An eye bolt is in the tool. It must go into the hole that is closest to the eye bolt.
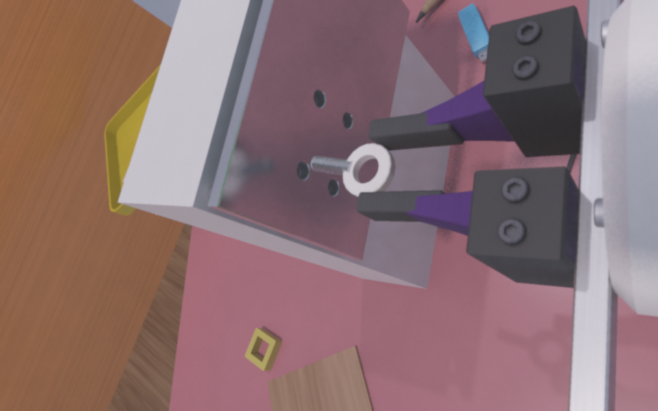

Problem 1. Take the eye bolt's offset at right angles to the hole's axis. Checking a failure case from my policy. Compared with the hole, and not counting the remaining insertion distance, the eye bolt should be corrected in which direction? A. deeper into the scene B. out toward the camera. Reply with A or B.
A
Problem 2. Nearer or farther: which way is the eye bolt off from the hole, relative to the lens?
Nearer
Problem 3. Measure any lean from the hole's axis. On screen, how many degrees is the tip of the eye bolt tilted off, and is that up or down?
7°, up
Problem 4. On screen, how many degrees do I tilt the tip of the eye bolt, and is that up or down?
7°, down
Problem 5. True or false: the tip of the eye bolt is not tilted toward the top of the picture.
False
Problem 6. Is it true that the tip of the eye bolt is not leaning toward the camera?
Yes
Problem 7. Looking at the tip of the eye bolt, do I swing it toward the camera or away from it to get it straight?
Toward
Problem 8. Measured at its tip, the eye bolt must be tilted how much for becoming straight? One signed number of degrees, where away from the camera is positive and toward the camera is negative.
-3°
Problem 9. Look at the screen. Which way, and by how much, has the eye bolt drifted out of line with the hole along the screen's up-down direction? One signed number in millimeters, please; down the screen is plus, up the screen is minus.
-2.3 mm
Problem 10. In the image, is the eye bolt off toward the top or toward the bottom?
Top
